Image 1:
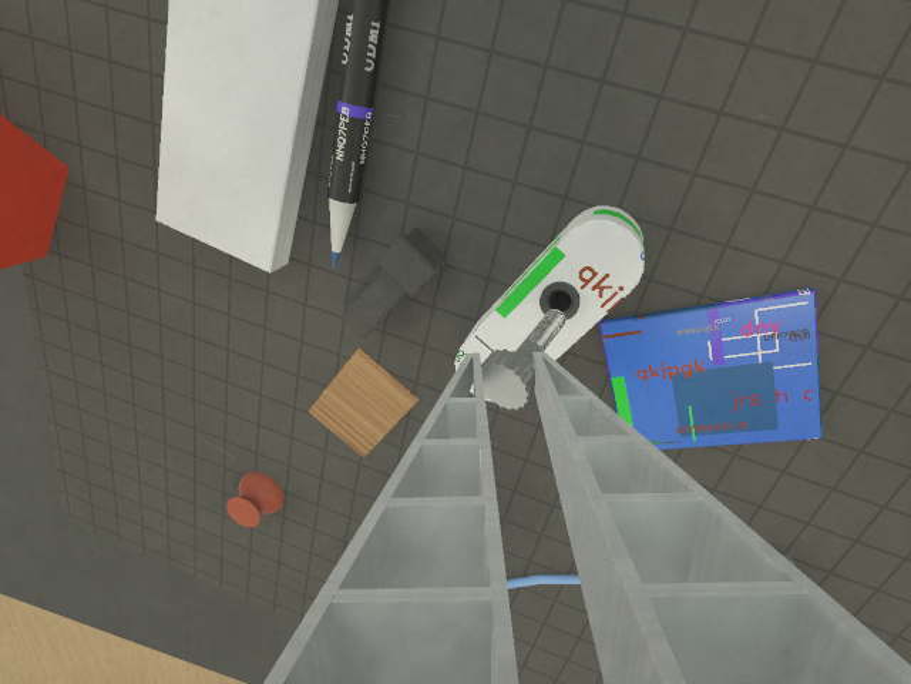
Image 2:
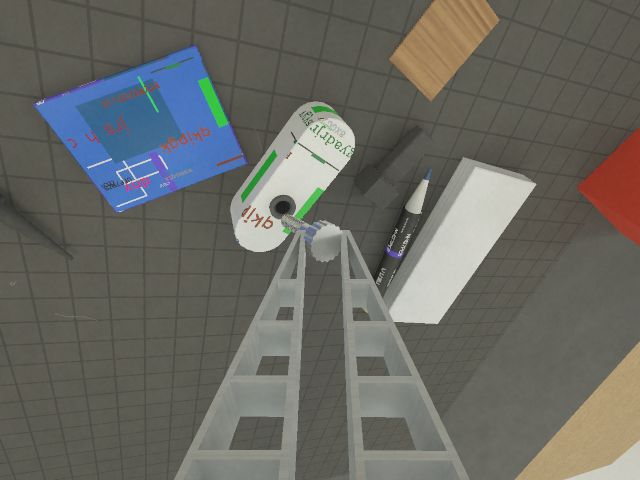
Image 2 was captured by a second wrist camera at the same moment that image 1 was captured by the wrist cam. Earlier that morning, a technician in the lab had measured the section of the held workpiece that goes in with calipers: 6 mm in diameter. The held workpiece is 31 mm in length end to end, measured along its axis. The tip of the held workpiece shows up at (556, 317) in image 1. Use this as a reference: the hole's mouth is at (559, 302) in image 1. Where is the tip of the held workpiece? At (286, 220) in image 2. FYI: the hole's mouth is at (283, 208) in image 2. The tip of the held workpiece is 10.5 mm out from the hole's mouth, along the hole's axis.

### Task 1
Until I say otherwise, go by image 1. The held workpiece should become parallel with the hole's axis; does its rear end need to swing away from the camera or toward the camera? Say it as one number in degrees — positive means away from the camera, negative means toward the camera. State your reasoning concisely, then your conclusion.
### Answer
Tip at (556, 317)
30 mm back along its center line: (504, 382)
If it were straight, that would be at (540, 364)
The difference has a component of 33.8 px away from the camera
At about 3.7 px/mm, that's 33.8 / 3.7 = 9.1 mm
Its rear end leans asin(9.1 / 30) = 18° that way, so its tip points toward the camera
Answer: -18

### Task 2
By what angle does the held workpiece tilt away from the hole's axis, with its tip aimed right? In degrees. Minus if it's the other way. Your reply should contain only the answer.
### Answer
13

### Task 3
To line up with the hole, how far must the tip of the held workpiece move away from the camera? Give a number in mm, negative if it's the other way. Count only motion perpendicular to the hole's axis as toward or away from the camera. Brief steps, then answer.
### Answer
Image 1: tip at (556, 317), hole at (559, 302)
Image 2: tip at (286, 220), hole at (283, 208)
Let g be the gap along the axis, d the offset away from image 1's camera, and s the offset to the right in image 1
s ≈ 0.6 mm
In image 1 it looks 4.1 mm out along the axis: 0.35 g + 0.94 d - 0.01 s = 4.1
In image 2 it looks 5.2 mm out along the axis: 0.55 g - 0.73 d - 0.4 s = 5.2
Solving: g = 10.5 mm, d = 0.5 mm
Answer: -0.5
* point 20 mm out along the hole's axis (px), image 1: (550, 328)
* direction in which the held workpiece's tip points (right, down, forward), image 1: [0.53, -0.57, 0.62]
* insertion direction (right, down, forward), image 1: [0.27, -0.42, 0.87]
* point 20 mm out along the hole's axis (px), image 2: (292, 234)
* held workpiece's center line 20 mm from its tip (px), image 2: (311, 234)
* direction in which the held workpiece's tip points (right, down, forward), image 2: [-0.54, -0.32, 0.78]
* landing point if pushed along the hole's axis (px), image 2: (281, 207)
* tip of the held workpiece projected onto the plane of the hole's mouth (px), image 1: (561, 304)
